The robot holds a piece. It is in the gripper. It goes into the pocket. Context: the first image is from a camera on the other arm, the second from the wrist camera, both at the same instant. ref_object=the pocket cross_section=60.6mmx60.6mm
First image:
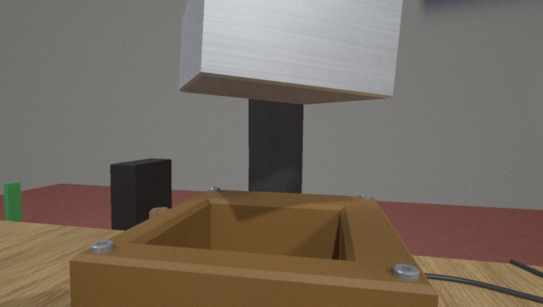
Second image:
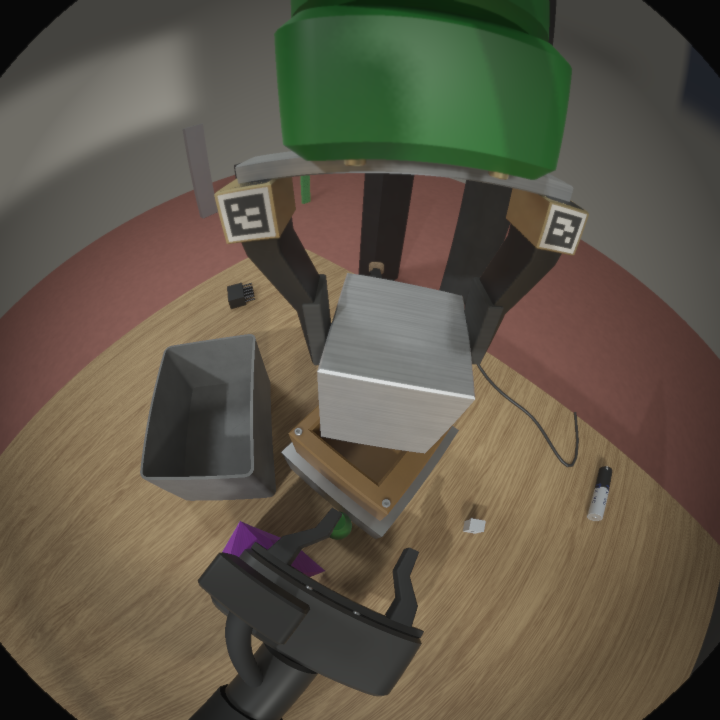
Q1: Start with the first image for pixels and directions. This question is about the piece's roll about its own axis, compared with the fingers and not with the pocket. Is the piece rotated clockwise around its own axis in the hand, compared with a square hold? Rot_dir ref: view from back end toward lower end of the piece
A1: yes
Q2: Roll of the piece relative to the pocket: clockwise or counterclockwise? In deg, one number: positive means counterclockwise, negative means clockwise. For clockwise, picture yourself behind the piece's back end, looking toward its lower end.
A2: 31
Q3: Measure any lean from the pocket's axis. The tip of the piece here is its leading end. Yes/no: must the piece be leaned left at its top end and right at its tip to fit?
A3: yes
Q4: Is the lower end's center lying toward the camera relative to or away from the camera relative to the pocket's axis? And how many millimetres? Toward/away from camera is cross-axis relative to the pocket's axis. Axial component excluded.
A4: toward, 3.8 mm
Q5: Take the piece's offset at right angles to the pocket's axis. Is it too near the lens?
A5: Yes
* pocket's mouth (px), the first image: (259, 220)
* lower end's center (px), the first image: (270, 94)
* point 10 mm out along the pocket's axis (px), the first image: (259, 193)
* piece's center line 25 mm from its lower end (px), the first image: (275, 21)
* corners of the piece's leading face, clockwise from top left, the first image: (180, 91), (203, 75), (388, 98), (305, 104)
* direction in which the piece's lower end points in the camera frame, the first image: [-0.07, 0.99, 0.08]
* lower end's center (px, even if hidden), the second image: (379, 400)
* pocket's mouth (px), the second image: (370, 425)
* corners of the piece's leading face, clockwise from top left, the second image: (341, 354), (426, 370), (423, 452), (322, 435)
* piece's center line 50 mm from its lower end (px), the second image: (397, 347)
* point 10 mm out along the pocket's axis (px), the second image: (372, 419)
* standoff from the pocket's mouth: 45.6 mm
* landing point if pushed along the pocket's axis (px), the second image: (372, 432)
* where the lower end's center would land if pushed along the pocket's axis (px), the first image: (268, 223)
